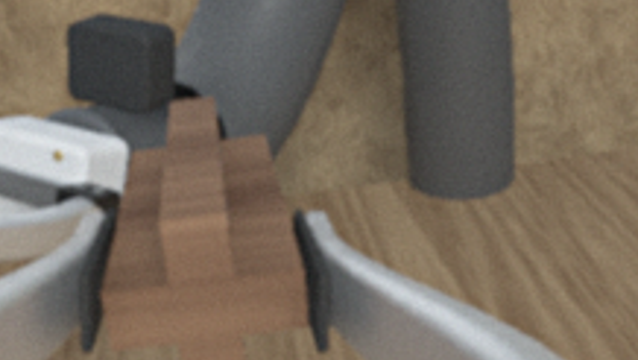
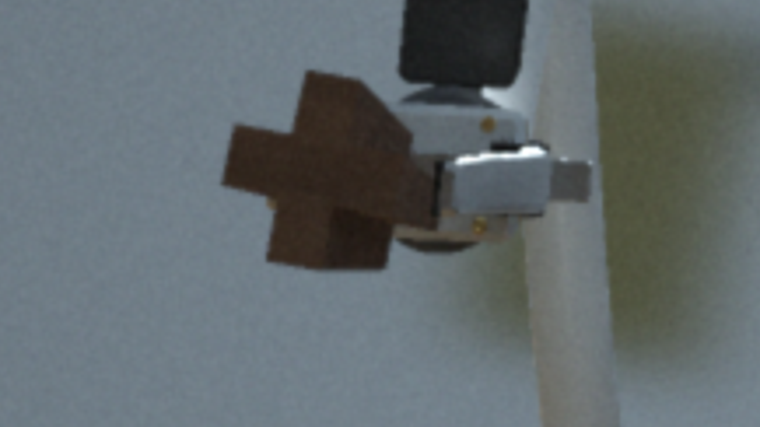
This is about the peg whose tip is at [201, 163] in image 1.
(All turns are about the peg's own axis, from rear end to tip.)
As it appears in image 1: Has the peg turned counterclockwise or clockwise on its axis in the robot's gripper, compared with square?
counterclockwise
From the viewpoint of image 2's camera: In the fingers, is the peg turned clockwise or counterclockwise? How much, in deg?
clockwise, 7°
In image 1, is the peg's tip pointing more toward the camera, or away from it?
away
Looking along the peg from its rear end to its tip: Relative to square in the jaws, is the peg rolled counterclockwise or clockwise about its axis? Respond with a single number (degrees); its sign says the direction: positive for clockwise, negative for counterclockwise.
-7
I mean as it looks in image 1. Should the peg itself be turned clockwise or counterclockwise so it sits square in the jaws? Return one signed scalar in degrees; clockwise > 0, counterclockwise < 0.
+7
